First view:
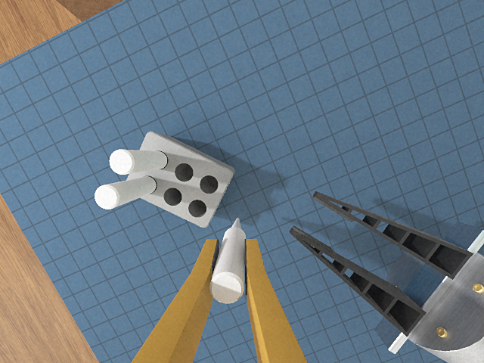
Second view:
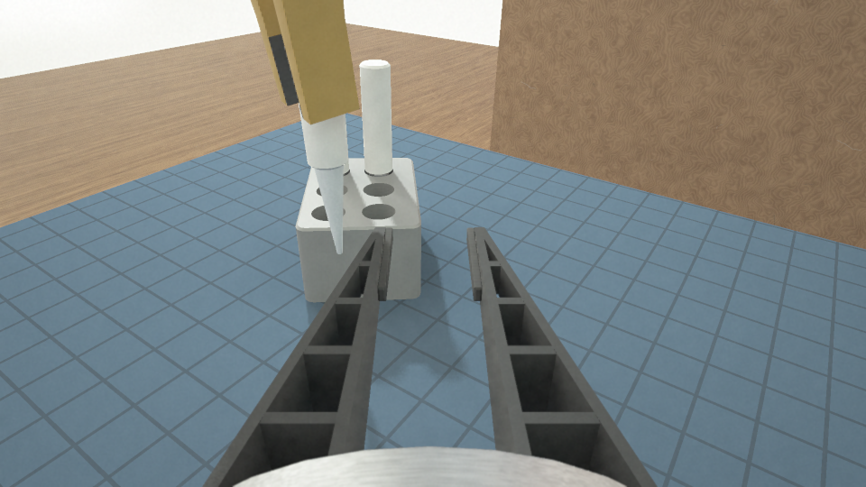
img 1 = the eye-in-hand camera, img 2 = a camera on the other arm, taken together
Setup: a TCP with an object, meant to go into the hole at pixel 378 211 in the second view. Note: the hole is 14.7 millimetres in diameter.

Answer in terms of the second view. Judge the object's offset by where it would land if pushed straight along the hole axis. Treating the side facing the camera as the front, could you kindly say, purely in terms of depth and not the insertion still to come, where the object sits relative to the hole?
In front of it
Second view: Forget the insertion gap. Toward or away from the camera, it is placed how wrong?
Too much toward the camera
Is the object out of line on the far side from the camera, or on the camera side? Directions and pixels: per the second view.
On the camera side, 32.0 mm.
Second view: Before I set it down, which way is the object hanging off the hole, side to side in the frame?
Left
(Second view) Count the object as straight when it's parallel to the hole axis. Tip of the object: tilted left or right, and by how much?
Right by 2°
